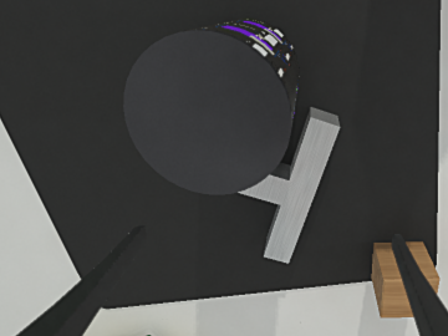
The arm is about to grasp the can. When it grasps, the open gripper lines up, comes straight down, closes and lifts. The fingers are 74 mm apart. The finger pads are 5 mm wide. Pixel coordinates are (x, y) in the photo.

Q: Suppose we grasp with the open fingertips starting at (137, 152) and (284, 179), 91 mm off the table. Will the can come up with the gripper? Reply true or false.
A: false
